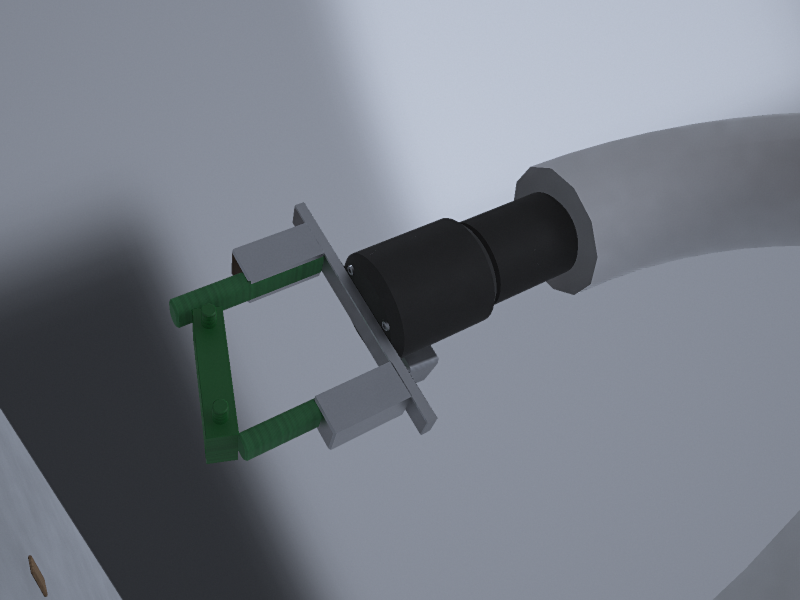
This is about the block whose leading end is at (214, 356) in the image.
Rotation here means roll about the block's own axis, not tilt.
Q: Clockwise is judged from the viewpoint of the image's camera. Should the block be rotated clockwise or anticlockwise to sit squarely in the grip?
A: Anticlockwise
